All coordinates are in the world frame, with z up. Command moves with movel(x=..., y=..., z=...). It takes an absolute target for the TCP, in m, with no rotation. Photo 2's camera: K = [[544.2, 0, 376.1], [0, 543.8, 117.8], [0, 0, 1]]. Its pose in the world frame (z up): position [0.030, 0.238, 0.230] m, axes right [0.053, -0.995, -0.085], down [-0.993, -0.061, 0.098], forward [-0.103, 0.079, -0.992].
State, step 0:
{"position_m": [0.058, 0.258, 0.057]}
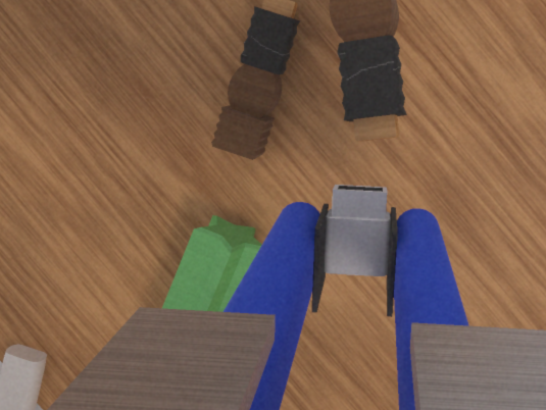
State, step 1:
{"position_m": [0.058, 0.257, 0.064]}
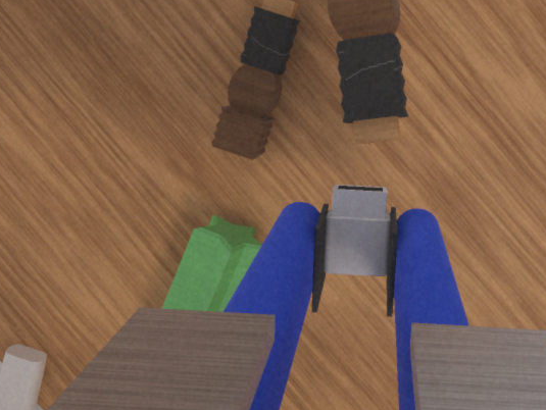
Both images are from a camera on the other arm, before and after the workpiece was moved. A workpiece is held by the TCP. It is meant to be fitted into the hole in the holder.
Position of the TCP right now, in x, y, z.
[0.058, 0.257, 0.064]

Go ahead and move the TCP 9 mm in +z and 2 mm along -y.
movel(x=0.058, y=0.255, z=0.073)

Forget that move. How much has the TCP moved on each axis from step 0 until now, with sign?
[0.000, -0.001, 0.007]
